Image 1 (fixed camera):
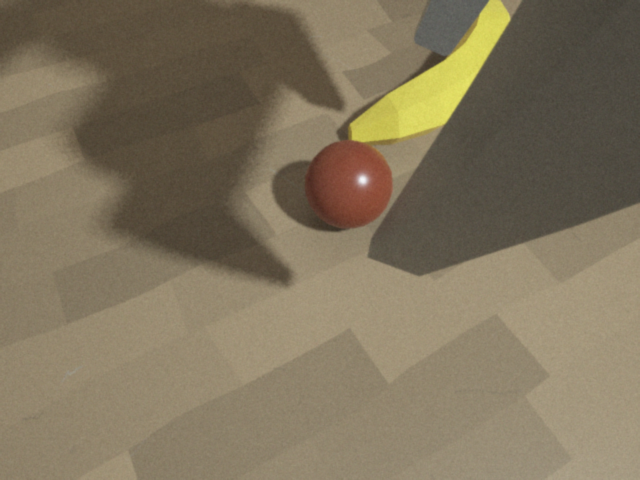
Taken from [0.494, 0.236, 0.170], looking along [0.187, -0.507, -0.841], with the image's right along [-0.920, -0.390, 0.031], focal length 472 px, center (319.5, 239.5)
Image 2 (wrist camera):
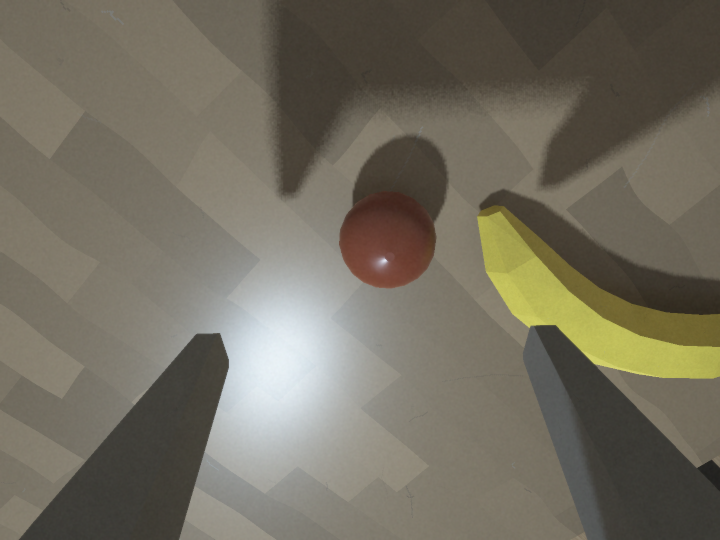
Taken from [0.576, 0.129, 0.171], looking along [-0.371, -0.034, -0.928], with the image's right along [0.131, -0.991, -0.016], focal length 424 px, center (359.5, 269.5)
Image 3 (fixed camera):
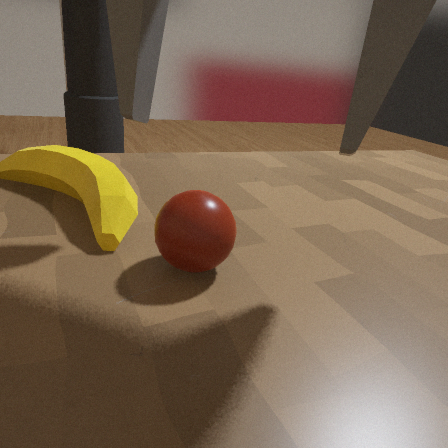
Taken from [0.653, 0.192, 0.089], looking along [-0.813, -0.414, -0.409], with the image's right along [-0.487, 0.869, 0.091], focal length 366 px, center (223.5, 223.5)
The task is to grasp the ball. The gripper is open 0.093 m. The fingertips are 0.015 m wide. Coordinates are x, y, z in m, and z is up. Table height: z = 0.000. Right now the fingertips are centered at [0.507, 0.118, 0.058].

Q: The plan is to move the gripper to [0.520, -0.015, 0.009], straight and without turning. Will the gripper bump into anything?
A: Yes.

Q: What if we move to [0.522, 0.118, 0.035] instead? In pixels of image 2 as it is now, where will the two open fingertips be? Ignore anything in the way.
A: [245, 275] and [515, 267]

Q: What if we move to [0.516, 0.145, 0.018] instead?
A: [185, 262] and [425, 255]
